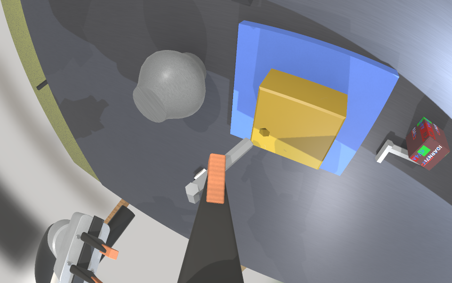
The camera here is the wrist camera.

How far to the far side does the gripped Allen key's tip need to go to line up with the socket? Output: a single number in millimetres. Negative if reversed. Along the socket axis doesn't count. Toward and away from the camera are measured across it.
3.6

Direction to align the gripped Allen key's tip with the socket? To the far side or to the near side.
Far side

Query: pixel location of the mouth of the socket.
[264, 132]

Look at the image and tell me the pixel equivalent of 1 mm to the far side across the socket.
1.1

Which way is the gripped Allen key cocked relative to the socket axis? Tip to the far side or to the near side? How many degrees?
13° to the near side

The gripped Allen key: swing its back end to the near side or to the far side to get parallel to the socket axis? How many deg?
13° to the near side

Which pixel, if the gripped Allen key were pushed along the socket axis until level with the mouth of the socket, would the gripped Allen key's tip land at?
[258, 124]

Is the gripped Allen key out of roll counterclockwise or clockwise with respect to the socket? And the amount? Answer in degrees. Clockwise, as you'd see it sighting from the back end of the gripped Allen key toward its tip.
Hard to tell from this view: somewhere between 19° clockwise and 10° counterclockwise. A closer look or another angle would help.

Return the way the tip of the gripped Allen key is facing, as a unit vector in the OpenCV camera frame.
[0.72, -0.59, 0.38]

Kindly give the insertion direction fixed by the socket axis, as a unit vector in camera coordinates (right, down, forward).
[0.43, -0.65, 0.62]

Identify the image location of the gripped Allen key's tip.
[249, 141]

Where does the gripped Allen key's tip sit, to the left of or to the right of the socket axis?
Left

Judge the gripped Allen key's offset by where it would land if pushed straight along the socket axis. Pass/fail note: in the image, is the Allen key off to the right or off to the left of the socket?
Off to the left

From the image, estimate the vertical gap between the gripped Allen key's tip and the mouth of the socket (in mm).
16.3

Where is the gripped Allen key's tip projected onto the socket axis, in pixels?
[255, 149]

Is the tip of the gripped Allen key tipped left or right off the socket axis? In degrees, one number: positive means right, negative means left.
18
